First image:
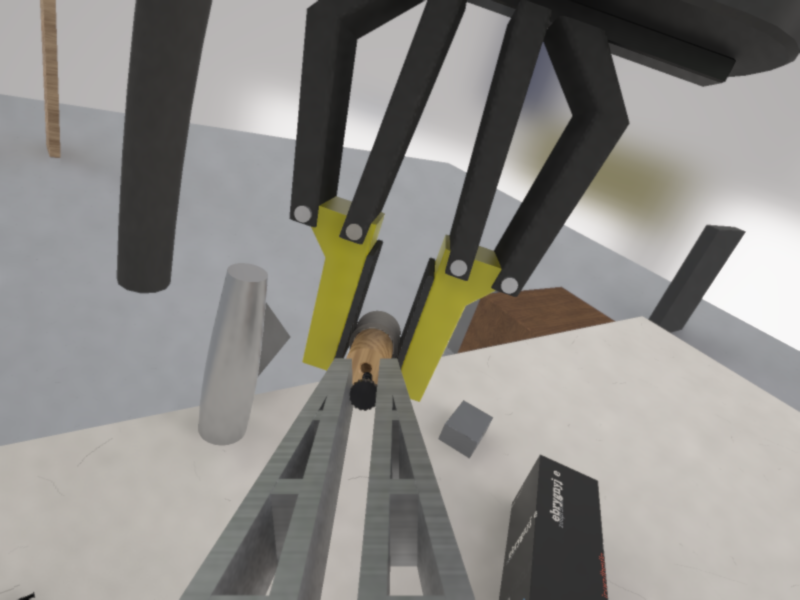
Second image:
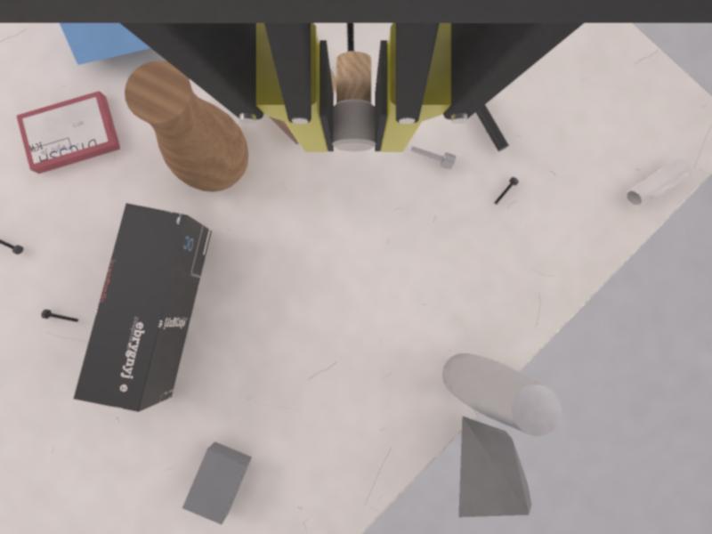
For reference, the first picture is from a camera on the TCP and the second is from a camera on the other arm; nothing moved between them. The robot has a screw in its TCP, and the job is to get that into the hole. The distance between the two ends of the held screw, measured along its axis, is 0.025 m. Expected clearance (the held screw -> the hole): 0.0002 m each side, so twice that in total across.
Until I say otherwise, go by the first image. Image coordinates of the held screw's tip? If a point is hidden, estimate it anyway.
(367, 376)
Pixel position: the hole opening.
(365, 369)
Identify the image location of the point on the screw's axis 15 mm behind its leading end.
(365, 386)
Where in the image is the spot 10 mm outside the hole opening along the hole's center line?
(360, 384)
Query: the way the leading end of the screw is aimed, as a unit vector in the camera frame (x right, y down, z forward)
[-0.04, -0.02, 1.00]
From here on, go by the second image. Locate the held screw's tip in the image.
(350, 51)
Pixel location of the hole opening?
(354, 59)
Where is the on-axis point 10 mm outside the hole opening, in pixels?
(354, 31)
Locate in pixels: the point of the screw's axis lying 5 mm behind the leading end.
(350, 36)
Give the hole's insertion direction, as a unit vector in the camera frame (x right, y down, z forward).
[0.00, 1.00, 0.04]
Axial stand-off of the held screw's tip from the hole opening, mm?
3.0 mm
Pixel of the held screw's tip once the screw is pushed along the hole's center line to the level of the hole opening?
(350, 60)
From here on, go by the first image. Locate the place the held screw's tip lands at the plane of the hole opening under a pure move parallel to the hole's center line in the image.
(368, 372)
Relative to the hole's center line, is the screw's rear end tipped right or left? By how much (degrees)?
1.3° right
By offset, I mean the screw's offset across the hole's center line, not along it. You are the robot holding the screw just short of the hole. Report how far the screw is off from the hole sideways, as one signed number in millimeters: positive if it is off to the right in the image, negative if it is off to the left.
+1.2 mm
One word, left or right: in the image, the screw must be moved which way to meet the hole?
left
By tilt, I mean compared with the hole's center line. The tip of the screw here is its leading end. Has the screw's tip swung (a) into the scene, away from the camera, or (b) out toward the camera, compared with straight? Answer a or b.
a
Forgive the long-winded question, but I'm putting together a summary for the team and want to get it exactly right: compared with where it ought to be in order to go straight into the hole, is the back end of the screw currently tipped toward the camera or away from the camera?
Toward
